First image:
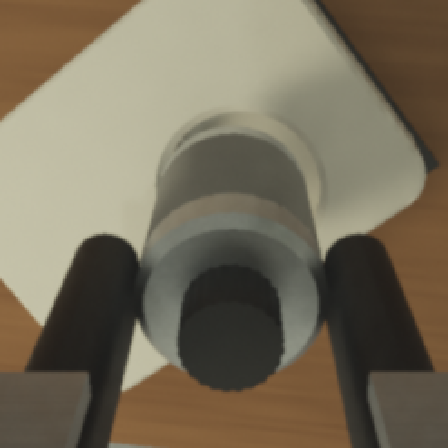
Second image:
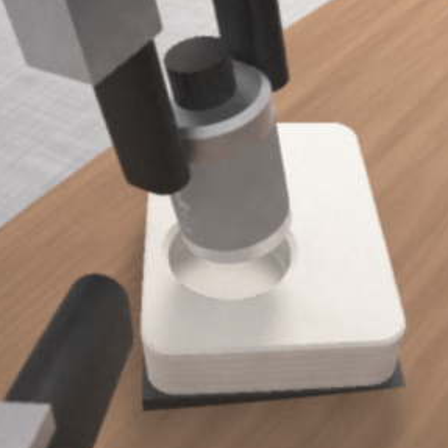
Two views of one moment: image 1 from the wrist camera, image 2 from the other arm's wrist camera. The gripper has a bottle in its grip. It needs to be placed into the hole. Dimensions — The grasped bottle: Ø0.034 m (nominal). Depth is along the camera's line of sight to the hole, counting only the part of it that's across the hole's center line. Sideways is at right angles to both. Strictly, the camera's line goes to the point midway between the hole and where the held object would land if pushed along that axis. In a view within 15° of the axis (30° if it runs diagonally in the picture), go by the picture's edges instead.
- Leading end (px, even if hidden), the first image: (232, 192)
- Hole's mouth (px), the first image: (240, 191)
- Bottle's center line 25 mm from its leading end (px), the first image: (232, 240)
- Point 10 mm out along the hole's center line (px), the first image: (234, 203)
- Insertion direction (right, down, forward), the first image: [0.14, -0.29, 0.95]
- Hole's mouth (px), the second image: (229, 248)
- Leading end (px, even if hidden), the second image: (237, 226)
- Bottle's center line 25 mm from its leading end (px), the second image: (222, 165)
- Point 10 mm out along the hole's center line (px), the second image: (229, 225)
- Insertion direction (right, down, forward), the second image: [-0.07, 0.72, 0.70]
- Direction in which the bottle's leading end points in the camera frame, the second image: [0.10, 0.67, 0.73]
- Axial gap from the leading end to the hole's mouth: 11.1 mm
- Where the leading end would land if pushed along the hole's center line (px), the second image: (237, 251)
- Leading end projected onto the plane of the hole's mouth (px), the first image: (239, 180)
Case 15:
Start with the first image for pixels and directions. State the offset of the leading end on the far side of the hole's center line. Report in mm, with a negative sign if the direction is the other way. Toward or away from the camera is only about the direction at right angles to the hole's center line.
-2.4
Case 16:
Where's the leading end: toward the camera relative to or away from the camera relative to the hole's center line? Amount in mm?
2.4 mm toward
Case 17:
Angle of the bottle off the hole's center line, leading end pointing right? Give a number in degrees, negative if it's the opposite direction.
-10
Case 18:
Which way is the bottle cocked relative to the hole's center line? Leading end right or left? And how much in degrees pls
10° left
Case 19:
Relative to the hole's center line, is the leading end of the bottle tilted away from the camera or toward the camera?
Toward
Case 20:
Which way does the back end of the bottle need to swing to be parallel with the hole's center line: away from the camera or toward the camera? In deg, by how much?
3° toward
